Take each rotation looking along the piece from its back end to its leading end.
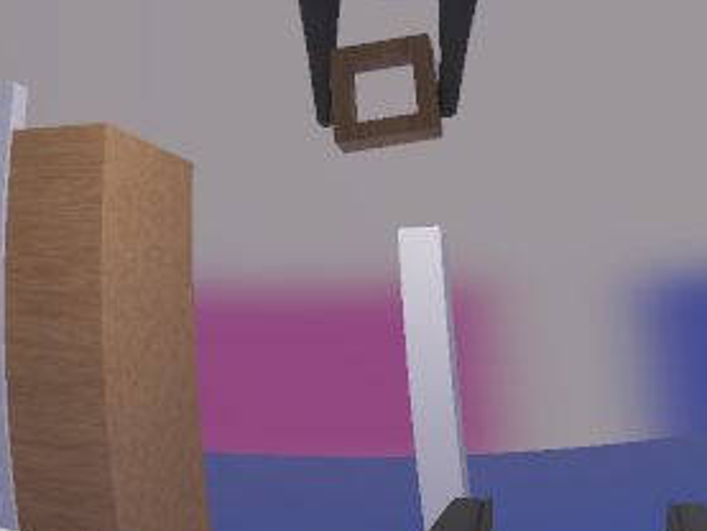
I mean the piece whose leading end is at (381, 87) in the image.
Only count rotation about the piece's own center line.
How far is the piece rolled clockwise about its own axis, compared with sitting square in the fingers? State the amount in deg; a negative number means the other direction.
4.8
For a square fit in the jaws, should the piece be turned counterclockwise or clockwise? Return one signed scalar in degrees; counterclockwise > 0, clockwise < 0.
4.8
